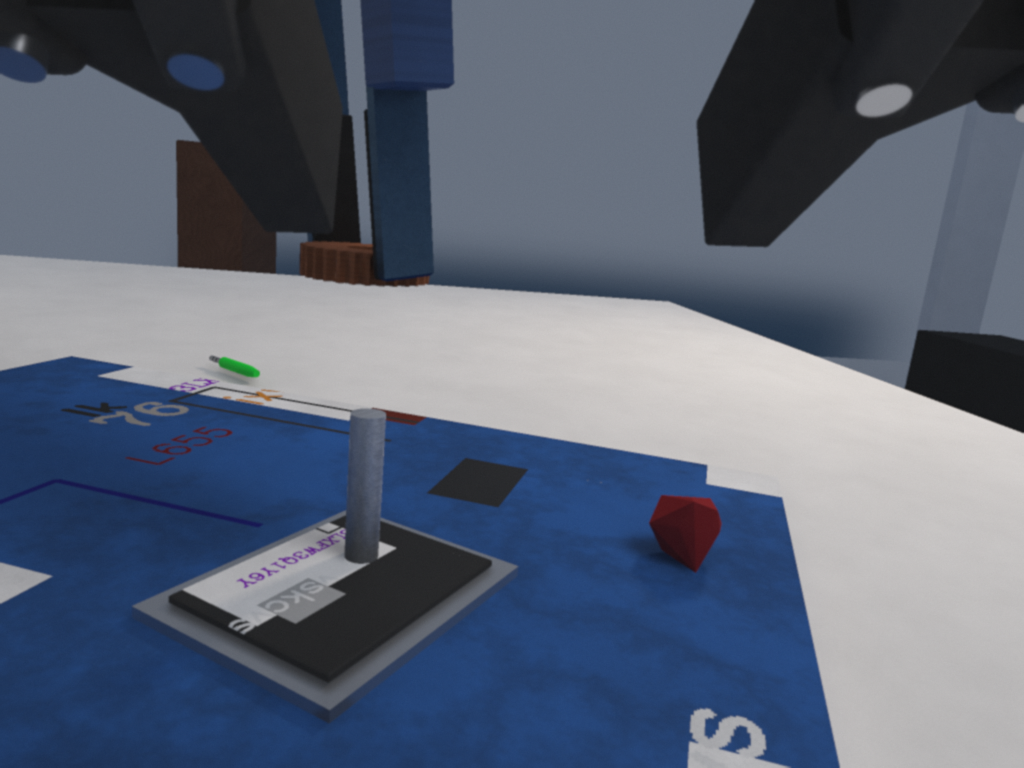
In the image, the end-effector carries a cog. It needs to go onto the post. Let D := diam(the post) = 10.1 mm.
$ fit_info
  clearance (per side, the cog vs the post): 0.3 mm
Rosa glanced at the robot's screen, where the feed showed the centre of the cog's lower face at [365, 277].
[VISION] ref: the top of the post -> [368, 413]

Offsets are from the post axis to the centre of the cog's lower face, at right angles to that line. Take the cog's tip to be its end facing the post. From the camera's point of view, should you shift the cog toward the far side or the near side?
The far side
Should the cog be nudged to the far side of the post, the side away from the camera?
Yes
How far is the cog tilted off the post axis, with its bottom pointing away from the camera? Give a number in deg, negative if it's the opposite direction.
0
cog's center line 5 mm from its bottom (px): [366, 259]
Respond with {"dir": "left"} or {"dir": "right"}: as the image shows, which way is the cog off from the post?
{"dir": "left"}
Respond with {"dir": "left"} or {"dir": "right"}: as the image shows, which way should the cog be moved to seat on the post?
{"dir": "right"}
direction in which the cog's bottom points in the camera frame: [-0.09, 0.97, 0.23]
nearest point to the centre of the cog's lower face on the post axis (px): [374, 277]
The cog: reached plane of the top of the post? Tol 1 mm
no
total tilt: 0°
